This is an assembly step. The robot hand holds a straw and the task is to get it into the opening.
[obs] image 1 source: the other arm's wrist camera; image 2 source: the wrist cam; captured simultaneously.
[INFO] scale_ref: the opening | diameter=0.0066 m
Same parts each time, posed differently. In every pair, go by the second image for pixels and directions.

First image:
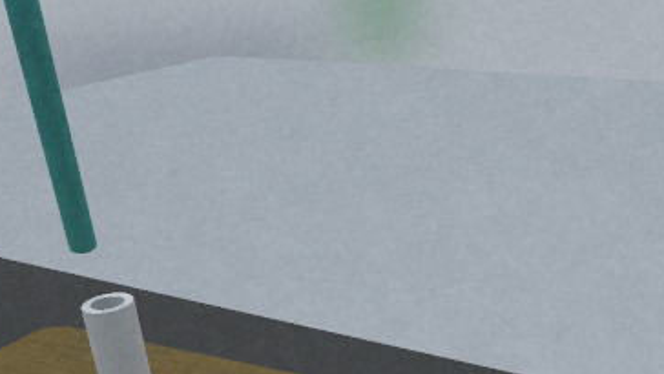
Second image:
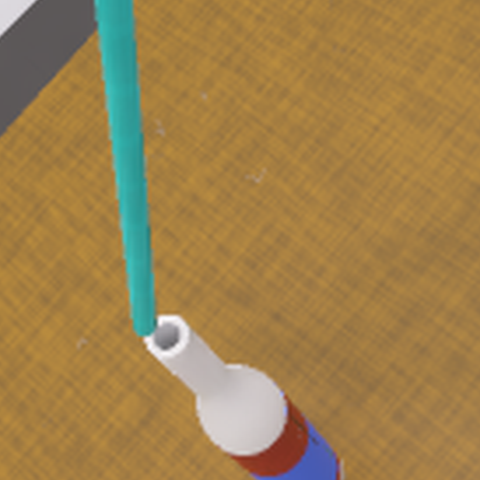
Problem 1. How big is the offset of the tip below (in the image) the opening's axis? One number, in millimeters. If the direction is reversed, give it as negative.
+2
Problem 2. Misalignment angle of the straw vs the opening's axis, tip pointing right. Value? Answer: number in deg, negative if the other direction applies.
-18
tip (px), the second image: [145, 325]
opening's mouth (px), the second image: [166, 336]
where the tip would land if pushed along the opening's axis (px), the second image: [165, 344]

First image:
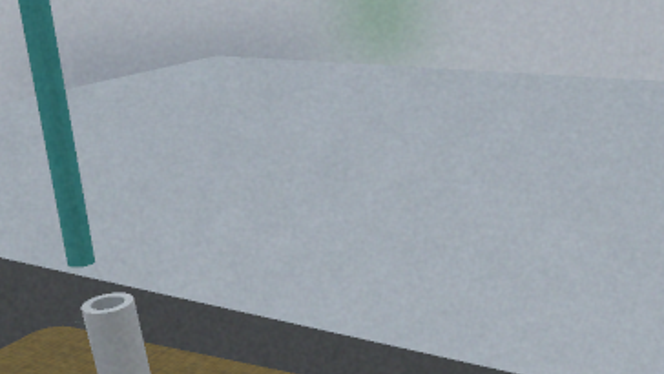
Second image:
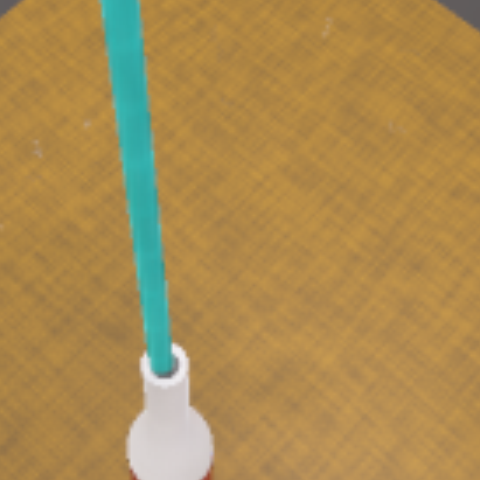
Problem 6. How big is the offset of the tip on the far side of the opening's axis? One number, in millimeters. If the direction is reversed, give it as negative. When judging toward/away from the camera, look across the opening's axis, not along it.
-3
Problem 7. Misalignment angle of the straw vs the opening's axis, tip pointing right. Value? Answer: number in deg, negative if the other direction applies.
+1
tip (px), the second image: [161, 362]
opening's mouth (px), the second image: [164, 364]
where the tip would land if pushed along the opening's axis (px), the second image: [162, 377]
